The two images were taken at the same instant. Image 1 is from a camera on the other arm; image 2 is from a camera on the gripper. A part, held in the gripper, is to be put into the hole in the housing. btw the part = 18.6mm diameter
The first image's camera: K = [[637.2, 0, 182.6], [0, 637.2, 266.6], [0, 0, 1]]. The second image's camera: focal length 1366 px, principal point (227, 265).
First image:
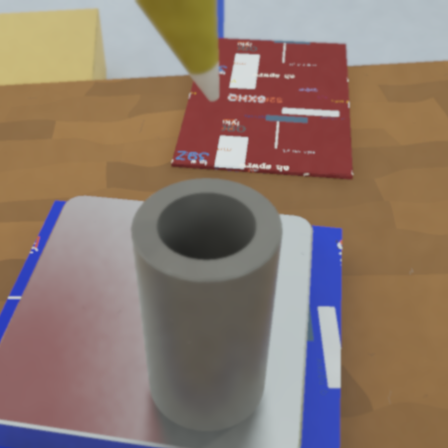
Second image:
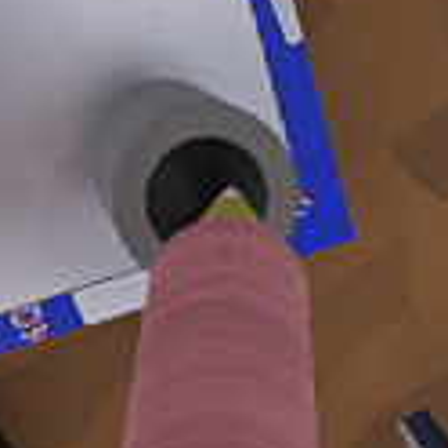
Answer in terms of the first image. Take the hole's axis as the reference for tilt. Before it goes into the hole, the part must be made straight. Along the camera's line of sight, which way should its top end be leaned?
Away from the camera
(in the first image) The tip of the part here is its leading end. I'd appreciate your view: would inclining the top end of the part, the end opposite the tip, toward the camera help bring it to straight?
No
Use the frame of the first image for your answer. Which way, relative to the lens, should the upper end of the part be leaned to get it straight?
Away from the lens
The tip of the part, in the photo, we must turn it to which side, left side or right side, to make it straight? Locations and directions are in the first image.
left
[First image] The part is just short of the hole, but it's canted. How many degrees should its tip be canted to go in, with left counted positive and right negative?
+16°
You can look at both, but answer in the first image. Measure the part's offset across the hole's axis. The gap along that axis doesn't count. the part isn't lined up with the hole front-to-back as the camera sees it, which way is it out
back, away from the camera
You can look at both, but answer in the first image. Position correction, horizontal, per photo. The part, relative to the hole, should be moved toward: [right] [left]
Left
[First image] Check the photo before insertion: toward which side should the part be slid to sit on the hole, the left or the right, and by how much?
The left, 1 mm
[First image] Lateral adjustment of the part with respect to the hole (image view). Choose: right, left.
Left
